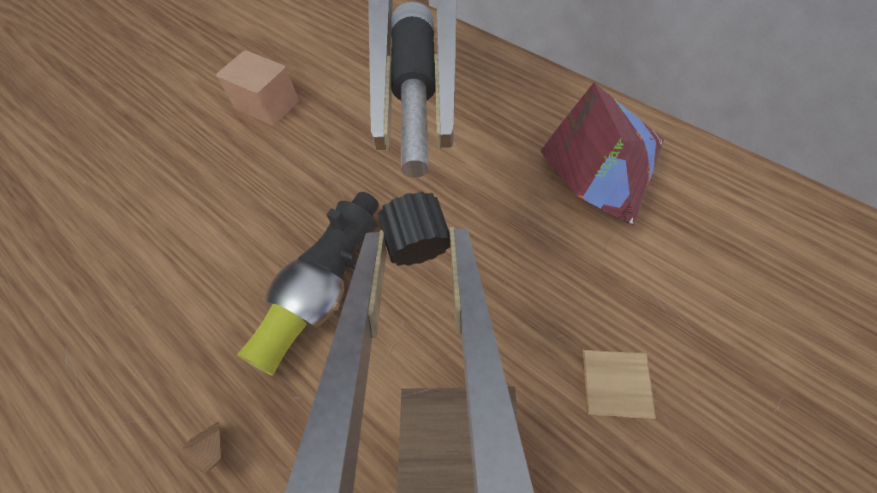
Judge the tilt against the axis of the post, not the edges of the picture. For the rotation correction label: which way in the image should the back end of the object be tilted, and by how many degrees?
Left, 16°

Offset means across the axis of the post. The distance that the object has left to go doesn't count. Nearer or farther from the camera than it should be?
farther

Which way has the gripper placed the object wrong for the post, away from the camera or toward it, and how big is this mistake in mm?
Away from the camera, 2 mm.

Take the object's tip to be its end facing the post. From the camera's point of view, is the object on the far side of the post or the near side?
The far side

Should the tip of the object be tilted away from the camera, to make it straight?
Yes

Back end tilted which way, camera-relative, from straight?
Away from the camera.

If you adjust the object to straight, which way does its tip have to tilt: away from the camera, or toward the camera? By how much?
Away from the camera, 7 degrees

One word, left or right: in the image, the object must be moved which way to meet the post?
right

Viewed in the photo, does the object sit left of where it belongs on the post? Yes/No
Yes
